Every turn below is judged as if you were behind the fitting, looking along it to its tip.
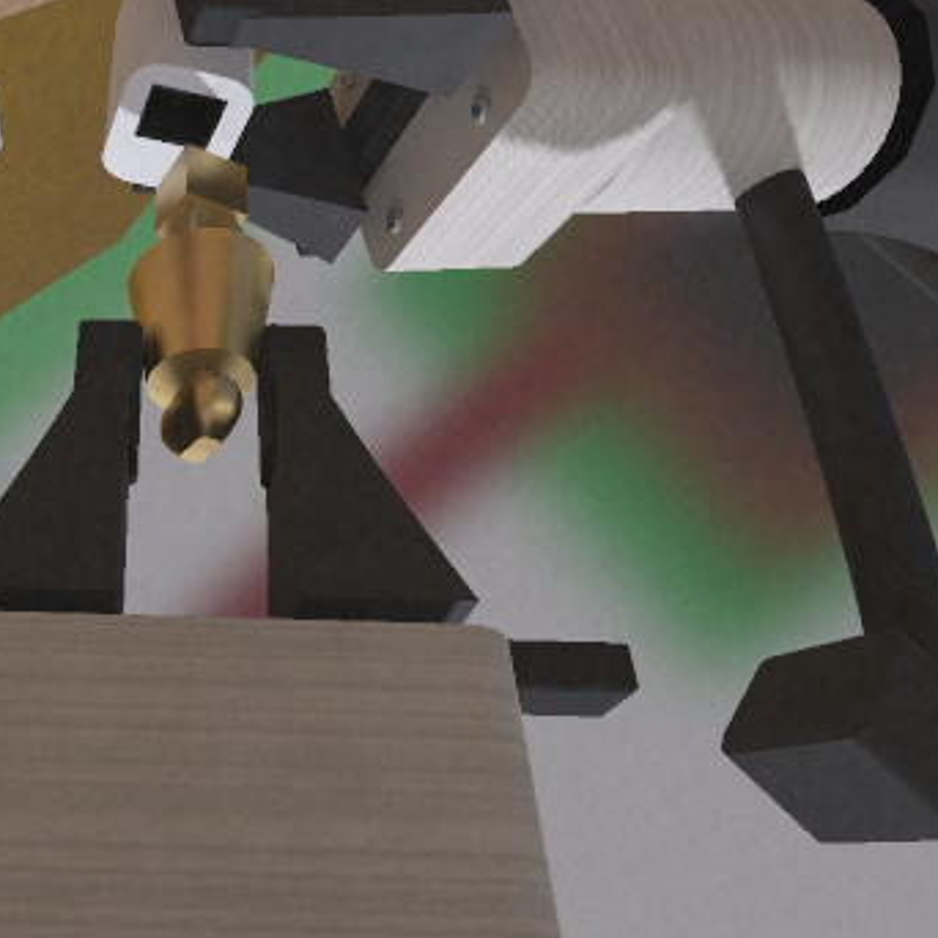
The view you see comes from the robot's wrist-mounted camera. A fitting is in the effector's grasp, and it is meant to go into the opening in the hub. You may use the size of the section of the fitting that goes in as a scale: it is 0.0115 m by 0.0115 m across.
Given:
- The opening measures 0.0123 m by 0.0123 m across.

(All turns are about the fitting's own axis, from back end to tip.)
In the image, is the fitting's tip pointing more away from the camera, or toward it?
Away

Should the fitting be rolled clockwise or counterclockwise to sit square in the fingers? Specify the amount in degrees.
Counterclockwise, 26°
